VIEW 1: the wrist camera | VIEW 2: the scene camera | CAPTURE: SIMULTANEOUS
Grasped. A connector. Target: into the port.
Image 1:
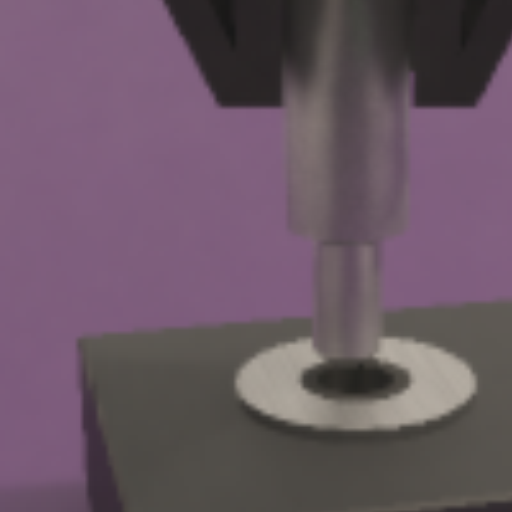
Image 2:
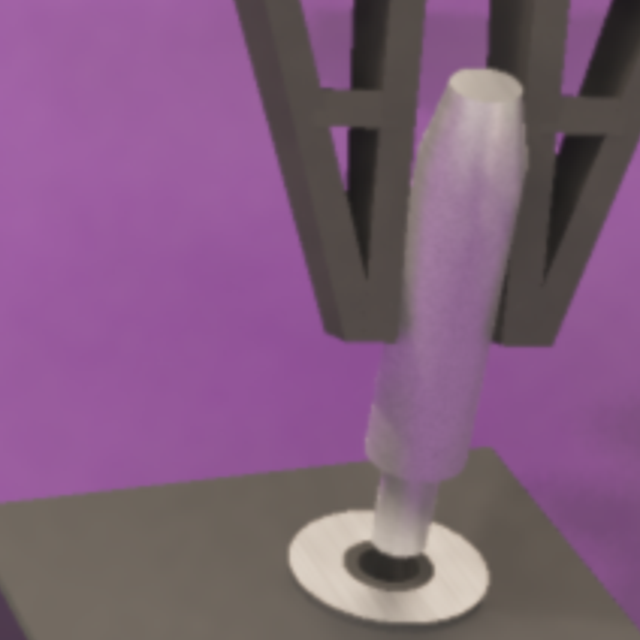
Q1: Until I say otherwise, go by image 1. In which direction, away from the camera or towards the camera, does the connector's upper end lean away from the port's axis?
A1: Away
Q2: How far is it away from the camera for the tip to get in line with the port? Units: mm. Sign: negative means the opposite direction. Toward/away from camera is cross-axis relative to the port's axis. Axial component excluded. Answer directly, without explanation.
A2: 0
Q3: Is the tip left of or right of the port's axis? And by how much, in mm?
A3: Left, 1 mm
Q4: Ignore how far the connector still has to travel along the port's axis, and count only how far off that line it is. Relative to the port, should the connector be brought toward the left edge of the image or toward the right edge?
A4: It should be brought toward the right edge.
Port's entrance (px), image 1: [355, 379]
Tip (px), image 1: [347, 357]
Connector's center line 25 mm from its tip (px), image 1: [347, 48]
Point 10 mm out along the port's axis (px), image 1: [356, 262]
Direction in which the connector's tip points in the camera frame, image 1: [0.00, 0.95, 0.33]
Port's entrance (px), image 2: [388, 565]
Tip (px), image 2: [397, 546]
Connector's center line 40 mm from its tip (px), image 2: [467, 184]
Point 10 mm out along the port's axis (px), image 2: [403, 478]
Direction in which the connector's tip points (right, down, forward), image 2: [-0.06, 0.78, 0.63]
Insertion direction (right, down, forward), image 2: [-0.06, 0.80, 0.59]
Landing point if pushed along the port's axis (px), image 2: [394, 563]
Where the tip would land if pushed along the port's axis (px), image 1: [347, 380]
